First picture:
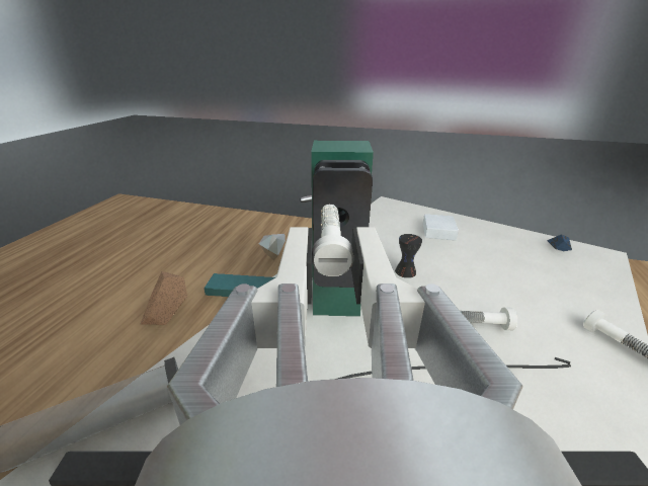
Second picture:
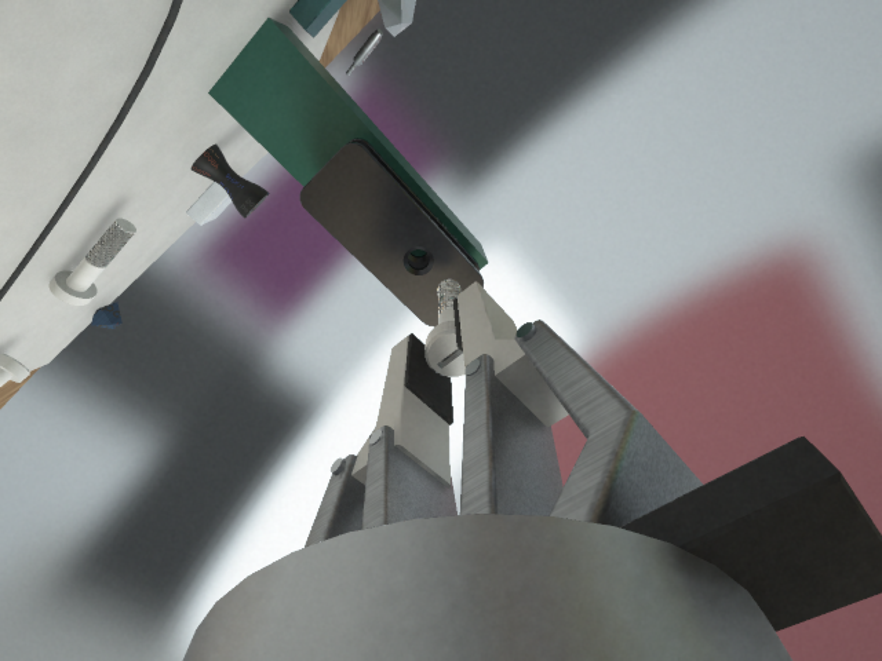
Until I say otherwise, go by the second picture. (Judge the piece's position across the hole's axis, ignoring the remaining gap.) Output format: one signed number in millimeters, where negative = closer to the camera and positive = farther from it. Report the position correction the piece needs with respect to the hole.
-6.8
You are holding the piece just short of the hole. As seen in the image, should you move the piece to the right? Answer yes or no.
No
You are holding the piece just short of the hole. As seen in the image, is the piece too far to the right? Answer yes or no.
Yes
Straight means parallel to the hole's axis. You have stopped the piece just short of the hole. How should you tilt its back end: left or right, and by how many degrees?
Right, 1.8°
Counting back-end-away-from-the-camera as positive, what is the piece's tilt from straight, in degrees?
1.7 degrees
